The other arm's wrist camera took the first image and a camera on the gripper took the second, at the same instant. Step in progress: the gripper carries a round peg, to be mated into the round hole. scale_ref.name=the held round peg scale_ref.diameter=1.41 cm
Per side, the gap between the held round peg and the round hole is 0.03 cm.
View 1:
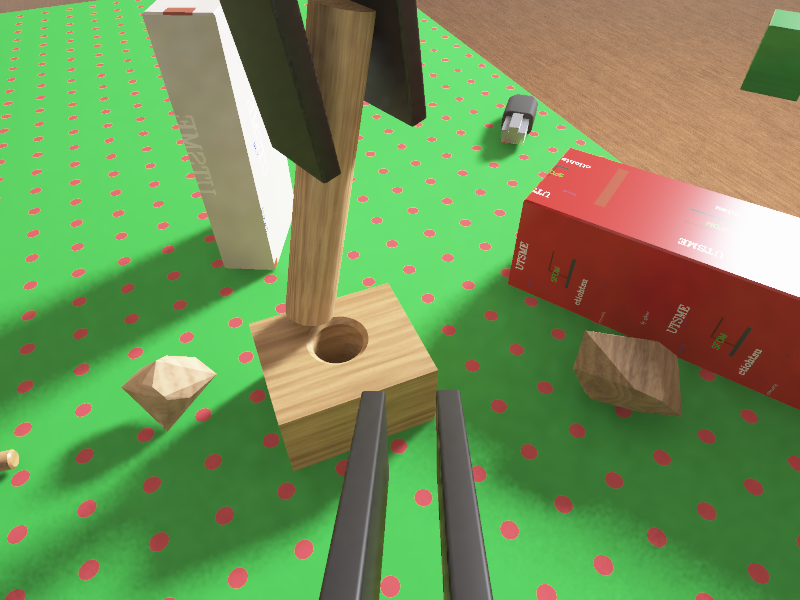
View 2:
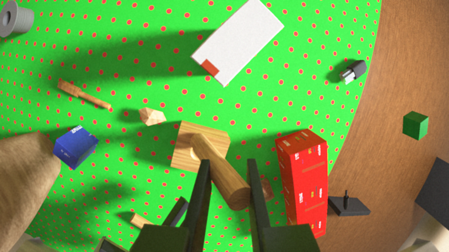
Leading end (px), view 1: (309, 310)
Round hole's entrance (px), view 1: (337, 339)
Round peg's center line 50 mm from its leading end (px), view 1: (327, 146)
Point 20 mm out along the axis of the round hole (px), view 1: (330, 290)
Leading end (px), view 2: (198, 141)
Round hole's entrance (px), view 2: (200, 152)
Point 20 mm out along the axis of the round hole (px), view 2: (200, 163)
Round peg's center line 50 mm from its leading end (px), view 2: (219, 170)
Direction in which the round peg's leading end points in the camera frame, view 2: [-0.36, -0.28, 0.89]
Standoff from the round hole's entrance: 4 mm
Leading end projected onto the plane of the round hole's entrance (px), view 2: (198, 139)
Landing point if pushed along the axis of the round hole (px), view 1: (311, 318)
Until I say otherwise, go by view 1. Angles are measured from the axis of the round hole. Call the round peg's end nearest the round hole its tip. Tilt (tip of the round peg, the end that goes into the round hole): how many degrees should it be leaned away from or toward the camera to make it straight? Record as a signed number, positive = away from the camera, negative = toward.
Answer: 7°
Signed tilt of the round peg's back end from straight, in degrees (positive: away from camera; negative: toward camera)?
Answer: +7°
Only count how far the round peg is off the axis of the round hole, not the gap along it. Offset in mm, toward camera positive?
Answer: -10 mm
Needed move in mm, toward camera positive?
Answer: 10 mm
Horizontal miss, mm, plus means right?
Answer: -6 mm
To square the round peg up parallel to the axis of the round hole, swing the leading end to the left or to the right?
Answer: Right
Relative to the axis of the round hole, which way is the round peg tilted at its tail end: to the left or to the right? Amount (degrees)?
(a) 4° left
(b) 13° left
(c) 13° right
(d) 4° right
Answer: c
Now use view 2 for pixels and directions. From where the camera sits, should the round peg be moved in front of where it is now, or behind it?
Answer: behind
